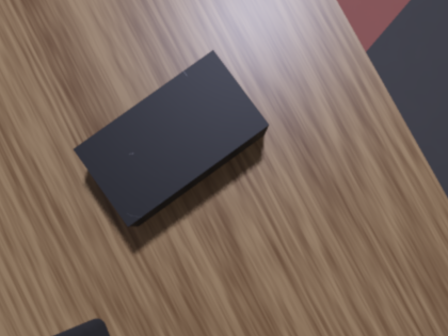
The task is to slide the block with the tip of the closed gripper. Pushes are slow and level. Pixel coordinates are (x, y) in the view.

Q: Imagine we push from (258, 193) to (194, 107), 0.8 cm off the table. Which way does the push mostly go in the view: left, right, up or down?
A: up

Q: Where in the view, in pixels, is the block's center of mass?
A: (174, 141)

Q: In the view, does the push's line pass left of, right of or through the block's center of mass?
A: Right of it

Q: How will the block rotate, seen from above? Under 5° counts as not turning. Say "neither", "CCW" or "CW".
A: CCW
